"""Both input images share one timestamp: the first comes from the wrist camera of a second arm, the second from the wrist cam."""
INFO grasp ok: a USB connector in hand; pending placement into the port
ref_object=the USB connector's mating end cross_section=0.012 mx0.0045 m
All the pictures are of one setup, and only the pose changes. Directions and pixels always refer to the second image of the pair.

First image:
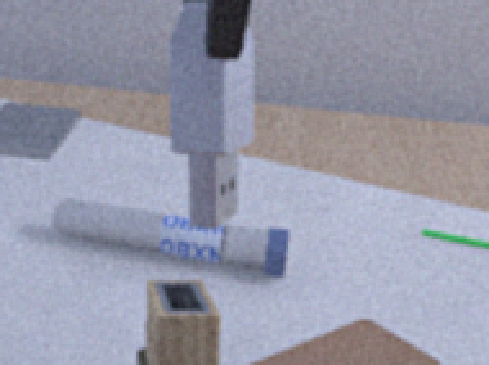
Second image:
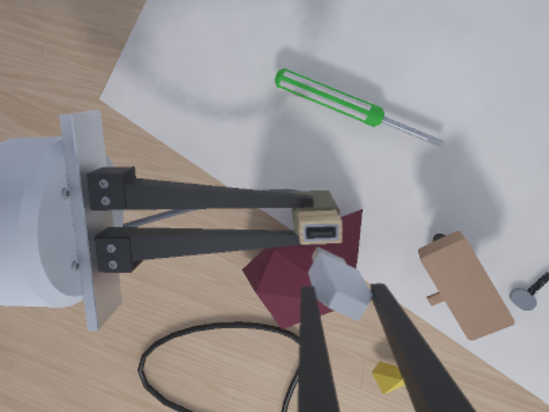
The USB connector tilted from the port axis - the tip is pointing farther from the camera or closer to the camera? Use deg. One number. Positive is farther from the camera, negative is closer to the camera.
1.4
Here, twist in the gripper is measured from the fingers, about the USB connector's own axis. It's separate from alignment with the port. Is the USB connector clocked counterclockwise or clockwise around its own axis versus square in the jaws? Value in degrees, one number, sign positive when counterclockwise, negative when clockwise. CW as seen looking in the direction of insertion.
-29.2
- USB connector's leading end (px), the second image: x=328, y=257
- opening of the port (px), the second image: x=321, y=232

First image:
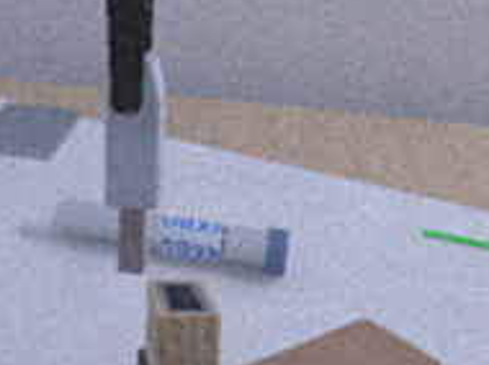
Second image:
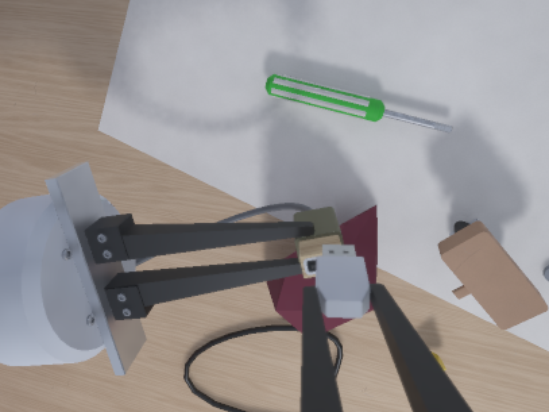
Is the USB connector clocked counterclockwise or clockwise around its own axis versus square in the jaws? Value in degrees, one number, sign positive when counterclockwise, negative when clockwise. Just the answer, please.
0.0
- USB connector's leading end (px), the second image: x=337, y=249
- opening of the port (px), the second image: x=323, y=264

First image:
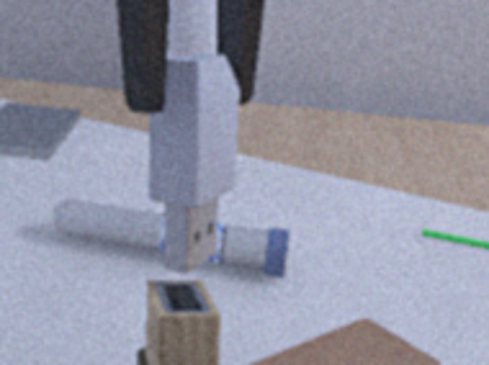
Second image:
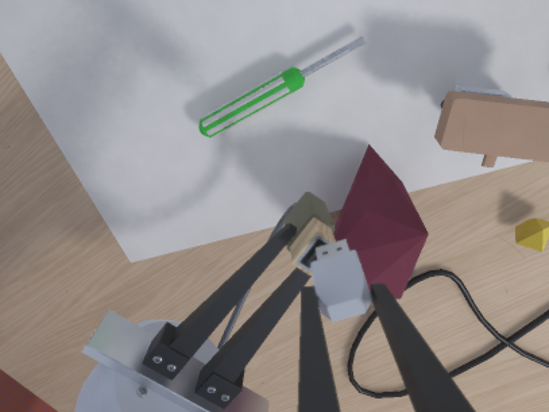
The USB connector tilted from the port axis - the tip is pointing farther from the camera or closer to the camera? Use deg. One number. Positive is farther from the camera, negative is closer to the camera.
-1.8
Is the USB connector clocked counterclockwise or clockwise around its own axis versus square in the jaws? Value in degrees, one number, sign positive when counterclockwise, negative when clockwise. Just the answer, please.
16.9
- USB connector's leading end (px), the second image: x=332, y=248
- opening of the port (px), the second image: x=314, y=253
